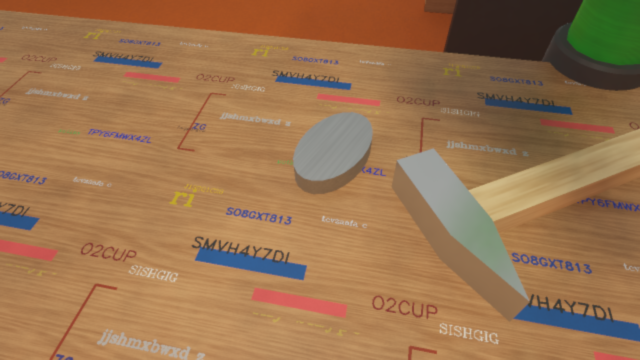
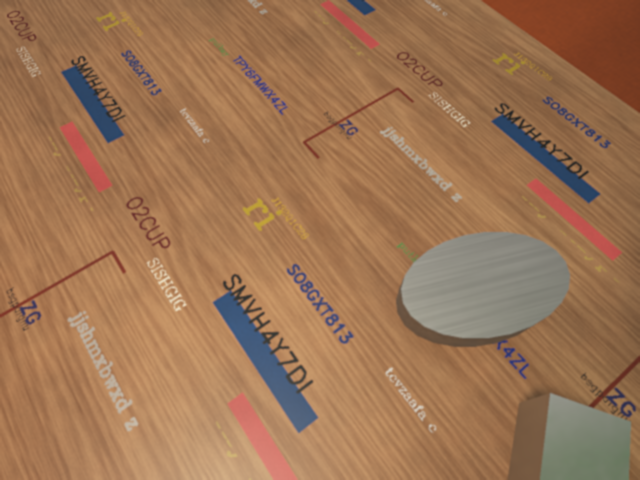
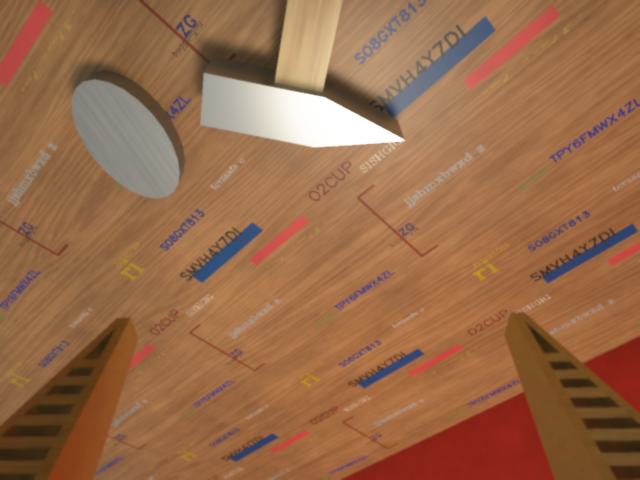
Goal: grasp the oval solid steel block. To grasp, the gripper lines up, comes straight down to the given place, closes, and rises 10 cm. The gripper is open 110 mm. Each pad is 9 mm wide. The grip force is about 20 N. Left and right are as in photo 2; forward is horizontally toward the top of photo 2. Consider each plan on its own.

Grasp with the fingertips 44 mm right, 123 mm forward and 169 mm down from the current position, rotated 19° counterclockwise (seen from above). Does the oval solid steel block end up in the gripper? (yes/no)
no

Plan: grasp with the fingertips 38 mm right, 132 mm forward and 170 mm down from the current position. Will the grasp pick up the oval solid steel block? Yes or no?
No

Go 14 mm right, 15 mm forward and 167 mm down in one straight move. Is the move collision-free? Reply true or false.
true
